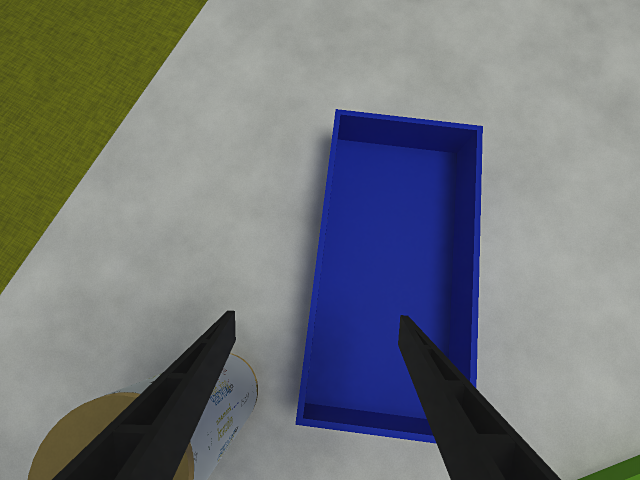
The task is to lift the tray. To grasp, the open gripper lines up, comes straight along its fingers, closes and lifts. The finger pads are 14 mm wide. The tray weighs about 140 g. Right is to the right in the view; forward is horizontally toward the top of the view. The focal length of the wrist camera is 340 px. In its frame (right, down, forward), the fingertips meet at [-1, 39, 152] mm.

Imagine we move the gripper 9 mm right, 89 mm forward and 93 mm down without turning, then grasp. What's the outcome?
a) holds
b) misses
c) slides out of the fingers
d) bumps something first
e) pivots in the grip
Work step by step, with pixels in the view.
Open fingertips: [281, 202] and [376, 205]
Their height above the table: 11 mm
Way in: clear.
The fingers overlap it by 33 mm from their tips.
Width at the pads: 6 mm
Once gripped, the pads press on it head-on.
Weight: about 140 g
Center of mass: [389, 266]
The pads can hold that.
Answer: a
